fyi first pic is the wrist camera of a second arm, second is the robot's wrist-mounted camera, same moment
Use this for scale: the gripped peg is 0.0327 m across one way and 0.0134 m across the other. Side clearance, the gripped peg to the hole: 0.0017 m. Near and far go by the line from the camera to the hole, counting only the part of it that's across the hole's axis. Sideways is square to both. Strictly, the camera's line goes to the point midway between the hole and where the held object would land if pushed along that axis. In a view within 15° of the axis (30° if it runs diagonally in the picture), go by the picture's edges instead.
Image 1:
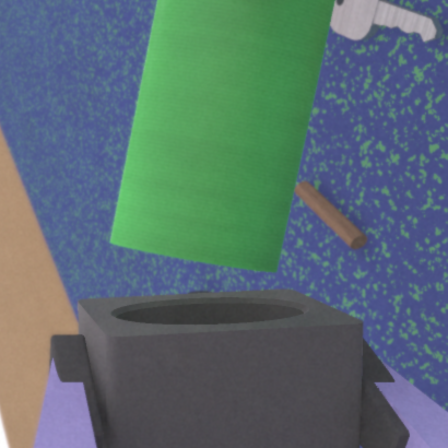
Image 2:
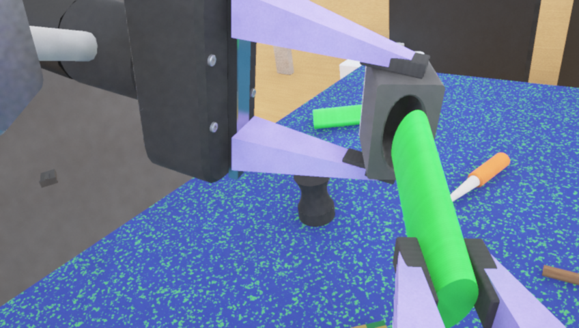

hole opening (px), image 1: (209, 310)
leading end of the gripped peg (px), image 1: (193, 256)
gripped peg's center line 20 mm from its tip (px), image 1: (215, 152)
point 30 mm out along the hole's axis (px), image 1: (210, 152)
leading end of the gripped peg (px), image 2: (409, 142)
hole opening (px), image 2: (403, 135)
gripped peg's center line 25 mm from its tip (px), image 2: (421, 190)
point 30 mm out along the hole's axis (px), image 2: (418, 177)
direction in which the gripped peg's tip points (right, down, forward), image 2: [0.02, -0.73, 0.69]
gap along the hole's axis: 10 mm
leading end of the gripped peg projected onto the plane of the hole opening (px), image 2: (404, 129)
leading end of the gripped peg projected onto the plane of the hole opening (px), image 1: (193, 310)
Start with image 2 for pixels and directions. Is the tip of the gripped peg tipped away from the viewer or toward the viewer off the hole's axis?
toward
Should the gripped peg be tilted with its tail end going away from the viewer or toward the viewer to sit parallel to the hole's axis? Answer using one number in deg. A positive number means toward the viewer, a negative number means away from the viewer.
11
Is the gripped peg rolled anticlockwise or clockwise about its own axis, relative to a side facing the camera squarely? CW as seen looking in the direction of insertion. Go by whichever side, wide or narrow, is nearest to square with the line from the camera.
clockwise
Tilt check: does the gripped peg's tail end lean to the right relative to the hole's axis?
no
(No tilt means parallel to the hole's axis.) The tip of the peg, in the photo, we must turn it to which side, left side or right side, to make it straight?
left
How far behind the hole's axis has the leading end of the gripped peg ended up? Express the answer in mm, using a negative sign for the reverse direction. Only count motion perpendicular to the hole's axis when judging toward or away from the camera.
-3
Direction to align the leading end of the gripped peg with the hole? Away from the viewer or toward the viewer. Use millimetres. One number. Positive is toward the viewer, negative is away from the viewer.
-3
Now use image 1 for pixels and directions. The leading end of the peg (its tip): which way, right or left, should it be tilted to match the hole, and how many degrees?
Right, 11°
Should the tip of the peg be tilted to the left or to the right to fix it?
The tip should be tilted to the right.
